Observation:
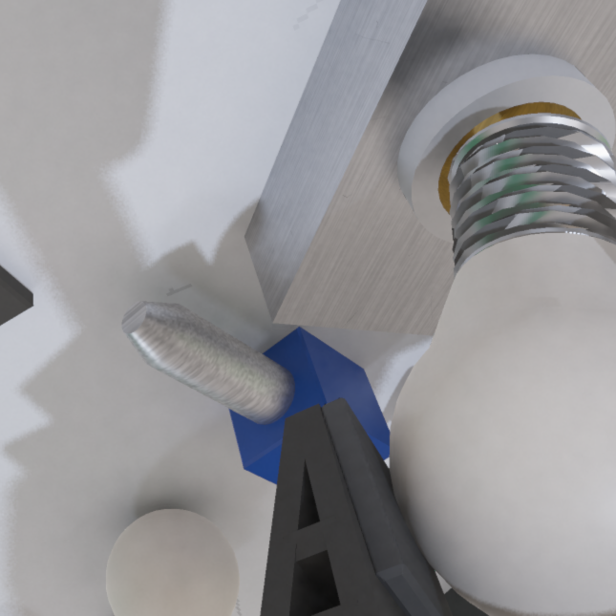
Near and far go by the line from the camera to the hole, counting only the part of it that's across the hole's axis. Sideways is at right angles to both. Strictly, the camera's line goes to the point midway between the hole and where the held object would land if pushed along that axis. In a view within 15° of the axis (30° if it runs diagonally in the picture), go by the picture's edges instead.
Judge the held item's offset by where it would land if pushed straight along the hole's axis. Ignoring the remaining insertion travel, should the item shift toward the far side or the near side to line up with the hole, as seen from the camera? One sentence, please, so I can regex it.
It should shift toward the far side.
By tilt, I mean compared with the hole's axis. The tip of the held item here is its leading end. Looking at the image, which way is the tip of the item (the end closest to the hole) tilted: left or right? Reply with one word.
right
